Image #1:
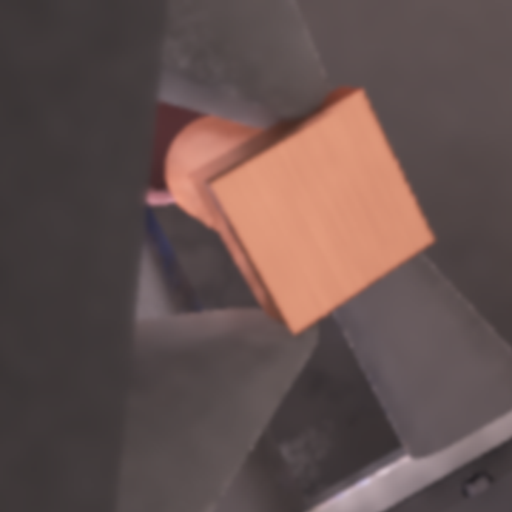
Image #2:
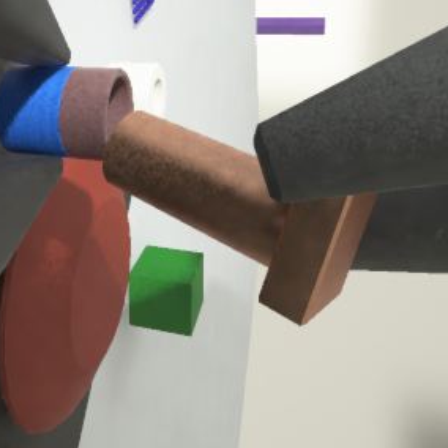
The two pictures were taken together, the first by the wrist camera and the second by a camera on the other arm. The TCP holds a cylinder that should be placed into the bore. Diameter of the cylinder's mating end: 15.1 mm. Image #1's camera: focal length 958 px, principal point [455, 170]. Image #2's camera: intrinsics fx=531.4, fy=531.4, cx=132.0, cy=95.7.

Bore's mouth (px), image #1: [158, 136]
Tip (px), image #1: [220, 168]
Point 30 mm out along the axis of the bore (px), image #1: [109, 122]
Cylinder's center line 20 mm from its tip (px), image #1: [265, 187]
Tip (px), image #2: [129, 148]
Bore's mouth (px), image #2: [120, 115]
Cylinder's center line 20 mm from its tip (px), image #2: [221, 191]
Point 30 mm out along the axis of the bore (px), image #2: [270, 124]
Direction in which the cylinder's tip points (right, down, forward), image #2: [-0.77, -0.30, 0.56]
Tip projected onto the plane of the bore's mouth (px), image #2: [104, 146]
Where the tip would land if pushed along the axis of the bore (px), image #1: [224, 168]

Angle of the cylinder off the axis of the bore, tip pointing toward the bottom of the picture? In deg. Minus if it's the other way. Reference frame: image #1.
-8

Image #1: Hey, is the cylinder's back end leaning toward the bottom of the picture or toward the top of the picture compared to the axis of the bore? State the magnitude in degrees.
8 degrees down

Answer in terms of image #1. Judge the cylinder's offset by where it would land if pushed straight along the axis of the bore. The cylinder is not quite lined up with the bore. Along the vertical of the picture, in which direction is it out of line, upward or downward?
Downward

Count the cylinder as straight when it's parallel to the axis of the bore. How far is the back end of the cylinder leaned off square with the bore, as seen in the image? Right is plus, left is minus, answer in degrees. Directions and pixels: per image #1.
23°

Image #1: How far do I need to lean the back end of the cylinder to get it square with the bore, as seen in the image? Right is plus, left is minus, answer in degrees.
-23°

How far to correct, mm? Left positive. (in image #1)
9.4 mm

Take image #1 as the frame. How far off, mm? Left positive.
-9.4 mm

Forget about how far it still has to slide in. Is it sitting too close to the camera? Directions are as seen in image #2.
Yes

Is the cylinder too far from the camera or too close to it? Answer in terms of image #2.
Too close to the camera, by 8.3 mm.

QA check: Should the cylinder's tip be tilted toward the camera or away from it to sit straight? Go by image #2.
The tip should be tilted 18° toward the camera.

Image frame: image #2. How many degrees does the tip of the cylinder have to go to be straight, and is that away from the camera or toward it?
18°, toward the camera
